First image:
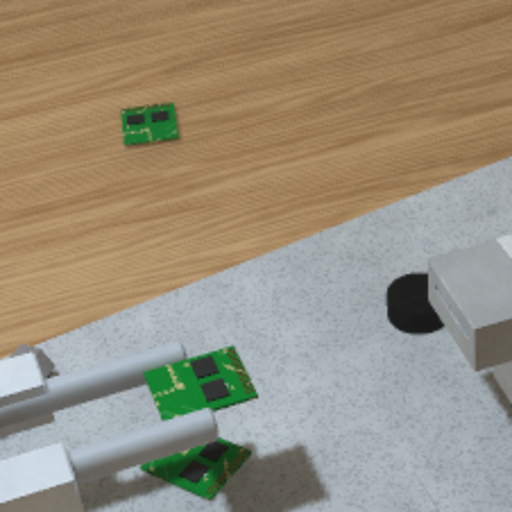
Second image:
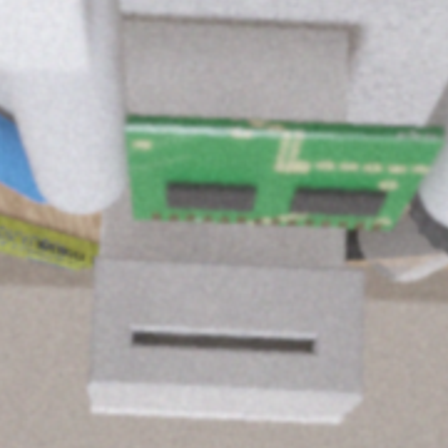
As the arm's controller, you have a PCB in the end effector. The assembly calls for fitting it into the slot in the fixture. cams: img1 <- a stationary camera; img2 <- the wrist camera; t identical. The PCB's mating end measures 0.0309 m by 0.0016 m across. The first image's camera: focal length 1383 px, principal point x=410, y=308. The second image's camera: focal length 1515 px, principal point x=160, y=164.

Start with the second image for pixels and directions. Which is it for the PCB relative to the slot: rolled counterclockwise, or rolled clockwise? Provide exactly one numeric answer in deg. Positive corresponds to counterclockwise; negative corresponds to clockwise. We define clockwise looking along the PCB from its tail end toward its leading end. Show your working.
Across its leading end, its midline runs from x=133, y=213 to x=391, y=224
Matched to the slot, that would run from x=133, y=213 to x=391, y=224
So it's rolled about 0°
Answer: 0
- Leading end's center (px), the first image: x=246, y=371
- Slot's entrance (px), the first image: x=450, y=310
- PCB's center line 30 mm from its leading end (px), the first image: x=171, y=393
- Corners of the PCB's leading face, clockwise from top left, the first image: x=234, y=345, x=258, y=394, x=258, y=397, x=234, y=348
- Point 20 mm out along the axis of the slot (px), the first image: x=405, y=323
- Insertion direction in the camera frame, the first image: [0.93, -0.26, 0.27]
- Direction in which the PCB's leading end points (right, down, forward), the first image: [0.92, -0.28, 0.28]
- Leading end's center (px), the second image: x=262, y=219
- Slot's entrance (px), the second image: x=223, y=340
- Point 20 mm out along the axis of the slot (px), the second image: x=229, y=321
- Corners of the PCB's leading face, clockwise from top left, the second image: x=133, y=207, x=391, y=218, x=391, y=230, x=132, y=220
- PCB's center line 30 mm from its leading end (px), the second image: x=279, y=148
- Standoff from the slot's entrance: 86.8 mm
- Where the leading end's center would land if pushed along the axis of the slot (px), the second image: x=225, y=333
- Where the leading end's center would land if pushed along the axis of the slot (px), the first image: x=450, y=312
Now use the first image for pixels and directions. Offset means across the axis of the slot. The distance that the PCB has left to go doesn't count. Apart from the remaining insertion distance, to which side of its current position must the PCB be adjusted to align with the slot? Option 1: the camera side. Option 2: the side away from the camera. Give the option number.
1
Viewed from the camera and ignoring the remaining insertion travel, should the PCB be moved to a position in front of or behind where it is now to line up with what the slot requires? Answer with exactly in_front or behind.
in_front
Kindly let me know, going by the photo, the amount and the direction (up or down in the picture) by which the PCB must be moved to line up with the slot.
Up, 0.7 mm
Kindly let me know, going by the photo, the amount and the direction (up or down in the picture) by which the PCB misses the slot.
Down, 0.7 mm
